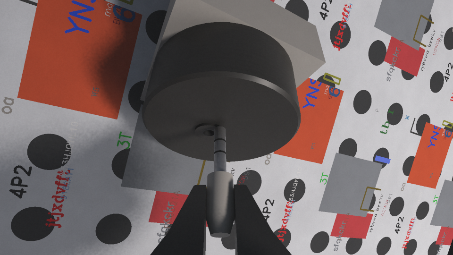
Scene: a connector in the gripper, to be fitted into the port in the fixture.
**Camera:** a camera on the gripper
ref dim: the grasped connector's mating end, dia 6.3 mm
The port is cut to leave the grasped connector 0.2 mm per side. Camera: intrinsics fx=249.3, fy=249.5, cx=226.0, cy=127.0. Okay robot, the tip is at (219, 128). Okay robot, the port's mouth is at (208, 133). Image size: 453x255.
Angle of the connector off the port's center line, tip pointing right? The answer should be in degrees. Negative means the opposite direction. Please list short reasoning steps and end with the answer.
Tip at (219, 128)
50 mm back along its center line: (220, 218)
If it were straight, that would be at (215, 220)
The difference has a component of 4.3 px right
At about 2.22 px/mm, that's 4.3 / 2.22 = 1.9 mm
Its rear end leans asin(1.9 / 50) = 2° that way, so its tip points left
So: -2
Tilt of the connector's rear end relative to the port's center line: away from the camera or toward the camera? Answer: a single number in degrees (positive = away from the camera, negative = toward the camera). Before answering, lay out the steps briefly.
Tip at (219, 128)
50 mm back along its center line: (220, 218)
If it were straight, that would be at (215, 220)
The difference has a component of 1.9 px toward the camera
At about 0.52 px/mm, that's 1.9 / 0.52 = 3.7 mm
Its rear end leans asin(3.7 / 50) = 4° that way, so its tip points away from the camera
So: -4
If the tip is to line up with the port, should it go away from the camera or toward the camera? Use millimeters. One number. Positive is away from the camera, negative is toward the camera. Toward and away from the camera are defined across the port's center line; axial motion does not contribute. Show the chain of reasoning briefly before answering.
Tip at (219, 128), port at (208, 133)
Gap along the axis ≈ 0.3 mm
Pushed straight in, it lands at (219, 127)
Its miss has a component of 5.9 px toward the camera
Scale that way ≈ 0.92 px/mm
Offset = 5.9 / 0.92 = 6.4 mm
So: 6.4
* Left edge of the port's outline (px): (203, 132)
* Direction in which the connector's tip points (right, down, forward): [-0.02, -0.80, 0.60]
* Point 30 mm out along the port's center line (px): (205, 182)
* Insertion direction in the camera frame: [0.02, -0.84, 0.54]
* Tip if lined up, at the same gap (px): (208, 133)
